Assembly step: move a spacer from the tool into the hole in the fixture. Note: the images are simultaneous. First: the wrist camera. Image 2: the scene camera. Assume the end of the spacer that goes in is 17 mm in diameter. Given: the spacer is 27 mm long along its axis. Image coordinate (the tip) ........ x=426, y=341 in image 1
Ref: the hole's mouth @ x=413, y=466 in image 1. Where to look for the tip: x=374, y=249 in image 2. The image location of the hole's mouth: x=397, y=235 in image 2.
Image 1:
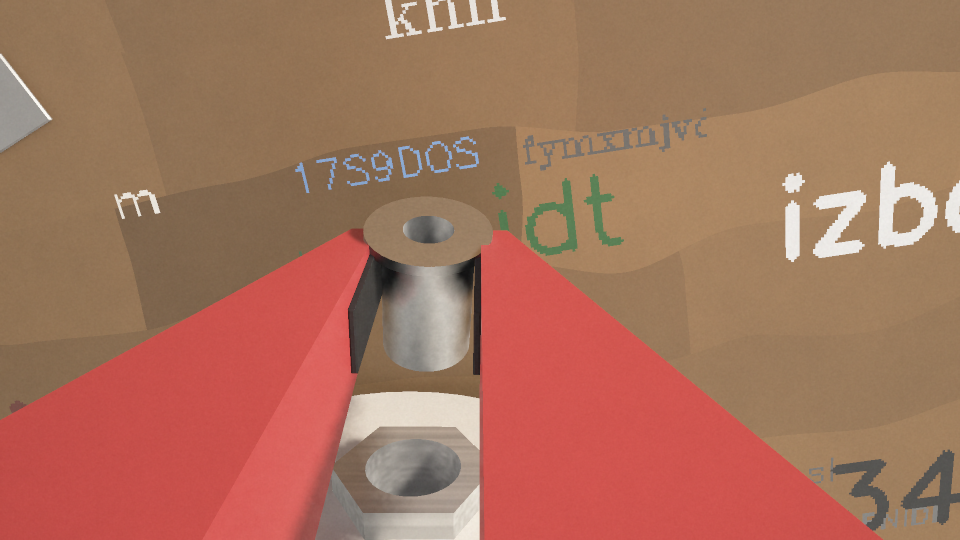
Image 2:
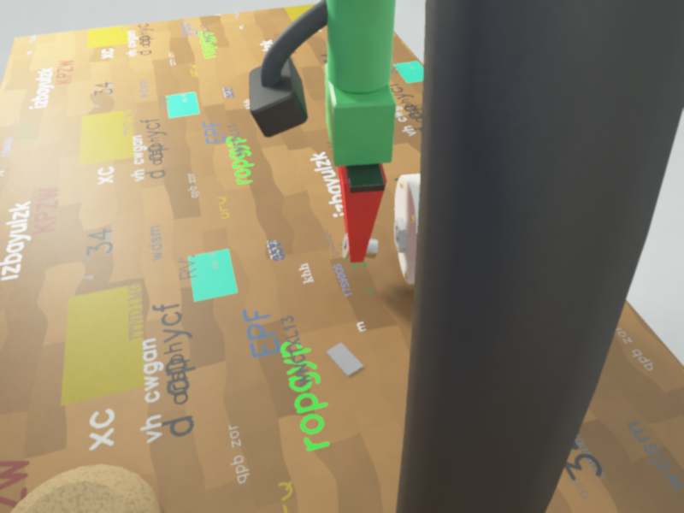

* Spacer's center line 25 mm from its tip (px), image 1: x=428, y=236
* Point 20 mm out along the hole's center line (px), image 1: x=411, y=372
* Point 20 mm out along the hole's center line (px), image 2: x=374, y=237
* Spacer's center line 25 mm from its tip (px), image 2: x=347, y=245
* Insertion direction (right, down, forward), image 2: [0.99, -0.08, 0.08]
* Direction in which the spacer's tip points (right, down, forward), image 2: [0.97, 0.13, 0.23]
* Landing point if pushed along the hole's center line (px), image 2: x=395, y=247
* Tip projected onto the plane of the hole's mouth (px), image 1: x=427, y=421
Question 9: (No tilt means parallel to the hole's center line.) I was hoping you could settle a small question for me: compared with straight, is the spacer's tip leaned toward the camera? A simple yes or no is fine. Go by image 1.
No
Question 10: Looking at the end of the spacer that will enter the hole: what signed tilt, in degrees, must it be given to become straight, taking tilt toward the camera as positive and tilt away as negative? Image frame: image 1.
15°
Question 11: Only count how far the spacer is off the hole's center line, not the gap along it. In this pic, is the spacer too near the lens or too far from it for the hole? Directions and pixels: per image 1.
Too far
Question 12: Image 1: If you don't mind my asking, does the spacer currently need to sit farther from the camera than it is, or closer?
closer
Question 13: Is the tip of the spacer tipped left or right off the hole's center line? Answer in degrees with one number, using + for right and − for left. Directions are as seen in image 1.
-1
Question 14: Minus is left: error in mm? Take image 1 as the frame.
3 mm
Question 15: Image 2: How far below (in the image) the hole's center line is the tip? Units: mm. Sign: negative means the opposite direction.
10
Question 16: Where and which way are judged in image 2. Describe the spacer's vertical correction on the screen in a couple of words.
Move it up
